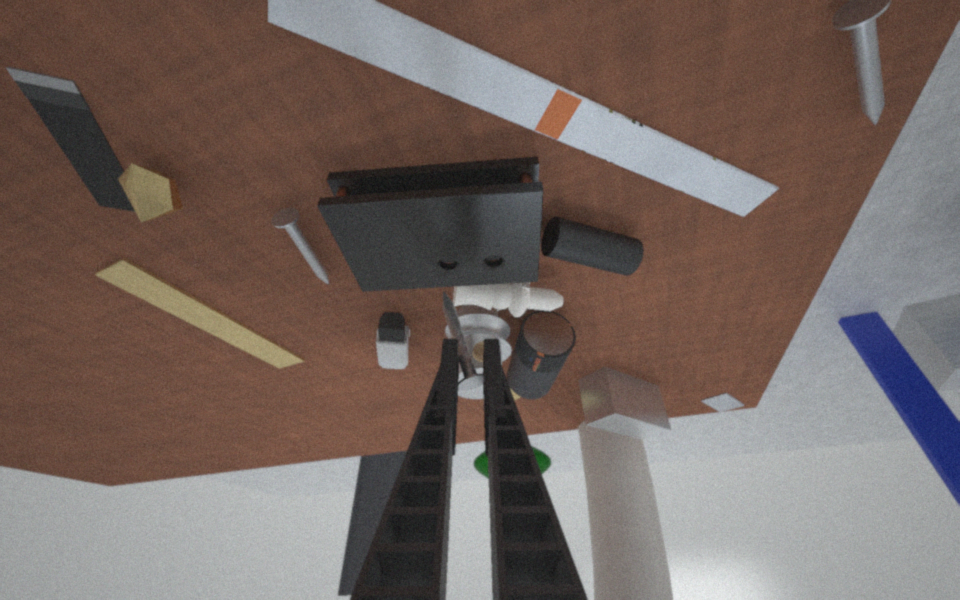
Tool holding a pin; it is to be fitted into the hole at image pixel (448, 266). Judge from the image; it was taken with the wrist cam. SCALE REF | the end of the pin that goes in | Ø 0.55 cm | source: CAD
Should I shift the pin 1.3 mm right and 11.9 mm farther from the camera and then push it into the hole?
Not yet. That move goes the wrong way. Tilt the pin's back end 17° left, pivoting on its leading end. Shift the pin 1.3 mm right and 11.9 mm closer to the camera. Then slide it straight in.
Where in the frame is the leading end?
(443, 291)
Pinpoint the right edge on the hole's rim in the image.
(457, 266)
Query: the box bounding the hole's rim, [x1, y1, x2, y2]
[439, 259, 457, 271]
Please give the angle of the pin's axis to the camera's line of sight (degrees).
54°
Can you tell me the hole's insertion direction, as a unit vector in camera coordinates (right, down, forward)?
[-0.01, -0.80, 0.60]
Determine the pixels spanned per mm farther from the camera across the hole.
1.5
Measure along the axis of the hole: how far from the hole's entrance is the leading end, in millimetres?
5.5 mm
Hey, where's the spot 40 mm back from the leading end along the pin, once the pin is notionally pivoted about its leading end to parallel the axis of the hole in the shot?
(438, 370)
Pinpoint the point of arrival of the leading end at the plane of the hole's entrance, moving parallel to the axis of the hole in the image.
(444, 282)
